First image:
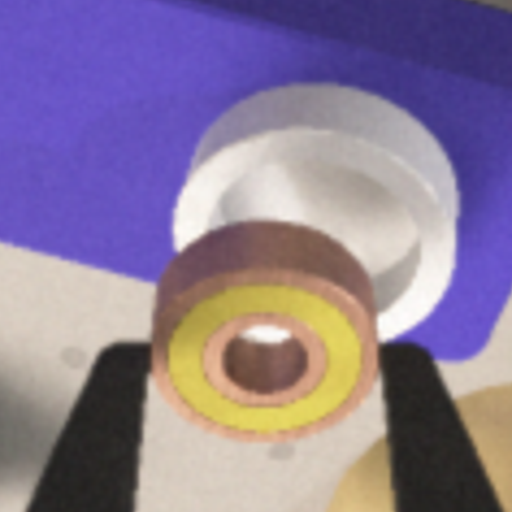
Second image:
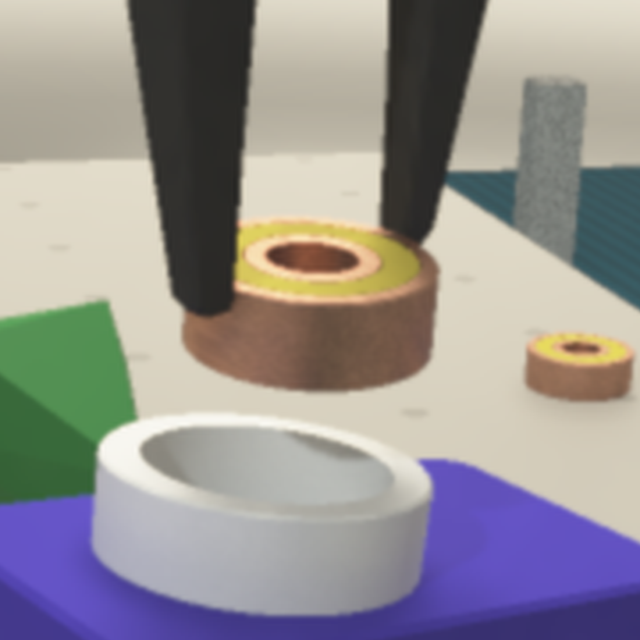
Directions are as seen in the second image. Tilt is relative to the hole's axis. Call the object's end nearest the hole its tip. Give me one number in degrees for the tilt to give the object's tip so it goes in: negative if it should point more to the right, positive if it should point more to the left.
+3°
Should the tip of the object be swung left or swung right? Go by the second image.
It should be swung left.
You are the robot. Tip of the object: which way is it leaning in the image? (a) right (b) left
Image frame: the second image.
a
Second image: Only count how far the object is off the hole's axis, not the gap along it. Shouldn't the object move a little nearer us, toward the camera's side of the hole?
Yes
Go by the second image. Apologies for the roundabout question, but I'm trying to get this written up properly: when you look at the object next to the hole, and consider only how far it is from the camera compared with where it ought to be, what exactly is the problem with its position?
It's too far from the camera
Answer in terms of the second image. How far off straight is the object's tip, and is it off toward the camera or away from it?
8°, away from the camera
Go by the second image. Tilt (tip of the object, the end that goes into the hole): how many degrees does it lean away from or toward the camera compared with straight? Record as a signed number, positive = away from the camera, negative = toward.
8°
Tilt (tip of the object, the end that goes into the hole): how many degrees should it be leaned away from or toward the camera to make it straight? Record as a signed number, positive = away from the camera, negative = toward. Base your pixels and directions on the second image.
-8°
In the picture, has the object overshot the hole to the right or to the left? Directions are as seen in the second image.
It has overshot to the right.
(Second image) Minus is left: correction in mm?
-2.7 mm
